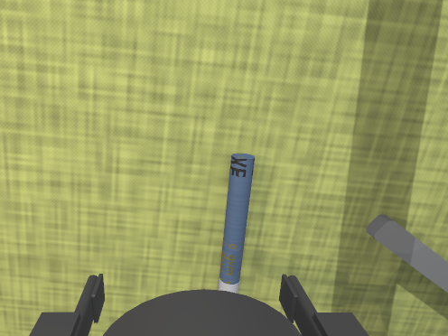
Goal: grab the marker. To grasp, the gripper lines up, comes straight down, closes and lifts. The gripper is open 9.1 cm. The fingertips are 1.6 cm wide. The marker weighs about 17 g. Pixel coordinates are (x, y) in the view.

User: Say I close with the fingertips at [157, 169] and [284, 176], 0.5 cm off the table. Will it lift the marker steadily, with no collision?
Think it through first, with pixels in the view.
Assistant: Way in: clear.
The fingers overlap it by 1.1 cm from their tips.
Width at the pads: 1.7 cm
Once gripped, the pads press on it head-on.
Weight: about 17 g
Center of mass: [233, 245], 5.6 cm horizontally from the middle of where it's gripped
The pads can hold that.
Answer: Yes
